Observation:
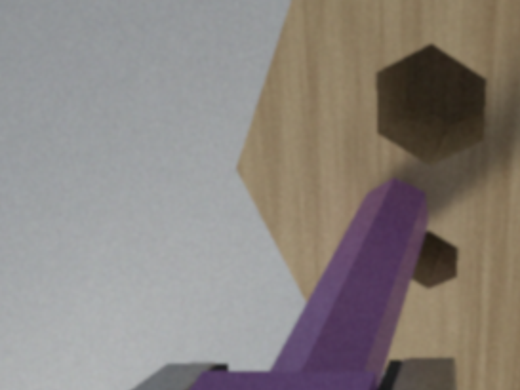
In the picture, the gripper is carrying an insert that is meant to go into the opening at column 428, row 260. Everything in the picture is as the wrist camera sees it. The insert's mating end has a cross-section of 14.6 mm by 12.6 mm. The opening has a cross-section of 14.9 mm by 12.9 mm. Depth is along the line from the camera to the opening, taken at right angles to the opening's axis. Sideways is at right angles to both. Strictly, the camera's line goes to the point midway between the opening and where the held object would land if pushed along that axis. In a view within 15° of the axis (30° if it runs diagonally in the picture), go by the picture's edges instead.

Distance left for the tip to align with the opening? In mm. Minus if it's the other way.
-10.7
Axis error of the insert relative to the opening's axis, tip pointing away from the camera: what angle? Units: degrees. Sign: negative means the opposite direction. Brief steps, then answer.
If it were straight, the insert would be seen about 27° from end-on
It's seen about 29° from end-on
Its back end leans 29 - 27 = 2° away from the camera, so its tip points toward the camera
Answer: -2
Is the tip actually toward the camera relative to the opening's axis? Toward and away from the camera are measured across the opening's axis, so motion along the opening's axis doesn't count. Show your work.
Tip at (397,208), opening at (428,260)
Gap along the axis ≈ 0.5 mm
Pushed straight in, it lands at (398,207)
Its miss has a component of 36.9 px toward the camera
Scale that way ≈ 4.05 px/mm
Offset = 36.9 / 4.05 = 9.1 mm
Answer: yes
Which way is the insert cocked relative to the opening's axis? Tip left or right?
left
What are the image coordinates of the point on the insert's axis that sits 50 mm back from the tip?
(331,365)
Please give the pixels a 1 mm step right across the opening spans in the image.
4.5
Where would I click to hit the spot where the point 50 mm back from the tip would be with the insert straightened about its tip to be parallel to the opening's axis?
(320,352)
